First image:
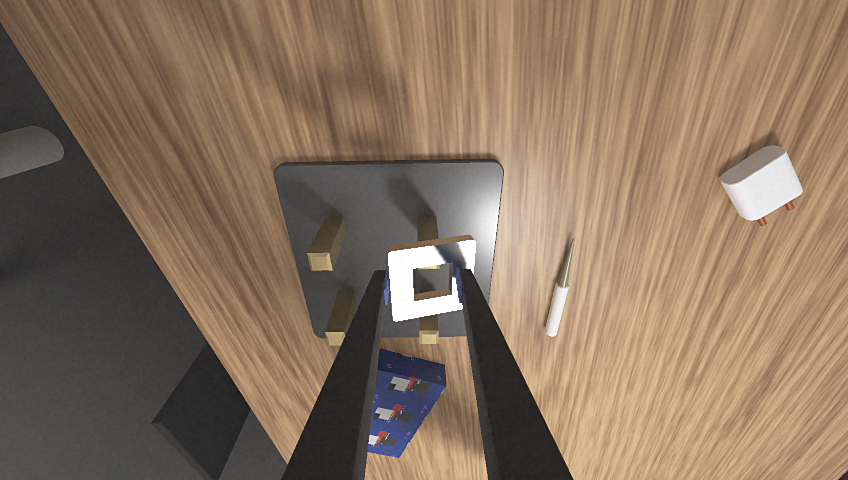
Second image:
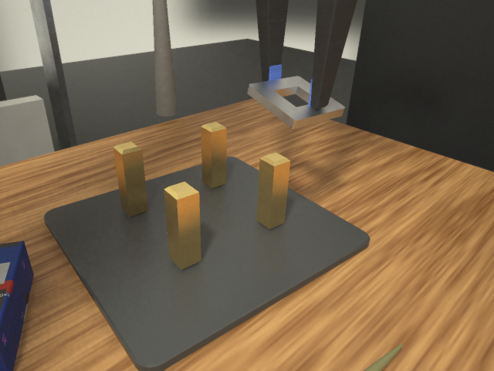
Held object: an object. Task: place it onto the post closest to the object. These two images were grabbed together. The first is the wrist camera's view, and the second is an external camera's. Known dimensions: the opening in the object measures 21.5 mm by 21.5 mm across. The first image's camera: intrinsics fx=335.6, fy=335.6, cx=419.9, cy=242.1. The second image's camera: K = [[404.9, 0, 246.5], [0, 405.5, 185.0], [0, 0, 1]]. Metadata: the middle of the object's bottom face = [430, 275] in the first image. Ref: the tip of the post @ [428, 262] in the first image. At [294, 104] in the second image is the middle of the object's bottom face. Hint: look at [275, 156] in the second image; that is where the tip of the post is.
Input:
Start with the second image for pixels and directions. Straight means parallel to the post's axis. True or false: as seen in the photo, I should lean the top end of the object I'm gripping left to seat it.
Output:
True
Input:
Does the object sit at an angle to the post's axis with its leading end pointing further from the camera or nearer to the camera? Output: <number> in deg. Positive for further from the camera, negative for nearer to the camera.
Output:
9
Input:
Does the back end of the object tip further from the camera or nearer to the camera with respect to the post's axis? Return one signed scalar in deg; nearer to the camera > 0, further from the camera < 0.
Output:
9
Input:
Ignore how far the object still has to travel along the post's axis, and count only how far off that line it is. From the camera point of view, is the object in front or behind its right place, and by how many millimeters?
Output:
Behind, 10 mm
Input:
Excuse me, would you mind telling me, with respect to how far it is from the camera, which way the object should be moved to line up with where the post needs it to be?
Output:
Nearer the camera
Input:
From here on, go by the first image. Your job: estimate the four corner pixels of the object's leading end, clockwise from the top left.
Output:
[385, 245], [471, 233], [467, 300], [391, 314]
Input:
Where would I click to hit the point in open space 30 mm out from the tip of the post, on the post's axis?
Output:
[430, 292]
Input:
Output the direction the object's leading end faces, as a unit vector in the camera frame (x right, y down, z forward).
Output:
[-0.24, -0.49, 0.84]
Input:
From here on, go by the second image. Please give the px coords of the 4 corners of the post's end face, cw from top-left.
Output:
[264, 156], [275, 152], [286, 157], [274, 161]
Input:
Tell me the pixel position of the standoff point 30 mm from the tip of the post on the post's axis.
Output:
[278, 113]
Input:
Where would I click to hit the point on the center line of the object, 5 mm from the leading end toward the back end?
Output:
[296, 97]
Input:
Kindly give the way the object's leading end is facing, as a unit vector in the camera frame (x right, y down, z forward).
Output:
[-0.19, 0.76, 0.62]
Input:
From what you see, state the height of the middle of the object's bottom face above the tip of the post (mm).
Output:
33 mm
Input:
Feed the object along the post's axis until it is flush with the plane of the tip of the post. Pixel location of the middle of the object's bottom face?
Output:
[290, 151]
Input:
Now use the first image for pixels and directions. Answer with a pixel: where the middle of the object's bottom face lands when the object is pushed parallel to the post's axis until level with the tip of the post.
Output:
[428, 243]
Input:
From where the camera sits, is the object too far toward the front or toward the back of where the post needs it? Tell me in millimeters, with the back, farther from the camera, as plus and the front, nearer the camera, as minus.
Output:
-14 mm
